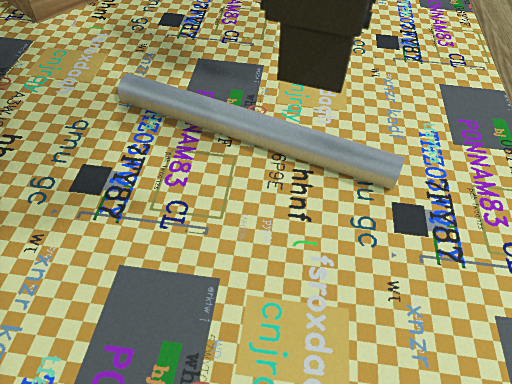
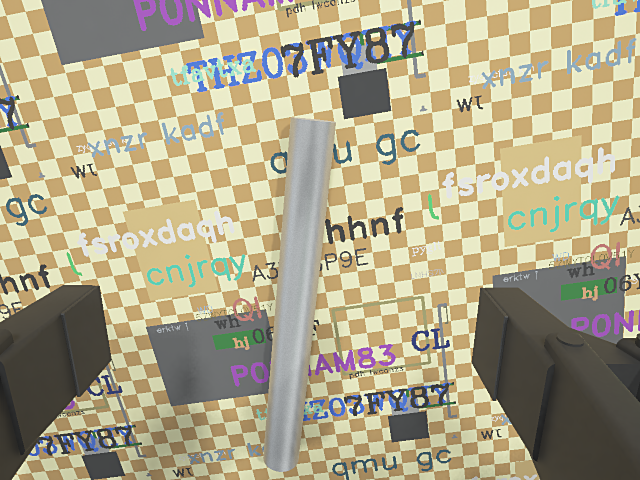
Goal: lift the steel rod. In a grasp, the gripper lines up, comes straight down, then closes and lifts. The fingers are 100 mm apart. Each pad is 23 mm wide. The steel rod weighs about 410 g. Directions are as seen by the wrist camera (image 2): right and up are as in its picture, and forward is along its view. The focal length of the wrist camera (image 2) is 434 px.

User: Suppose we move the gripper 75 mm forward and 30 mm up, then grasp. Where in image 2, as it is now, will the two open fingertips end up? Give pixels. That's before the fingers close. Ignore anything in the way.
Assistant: (189, 224) and (415, 224)

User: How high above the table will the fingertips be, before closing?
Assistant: 15 mm

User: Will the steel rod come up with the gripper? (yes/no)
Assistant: no
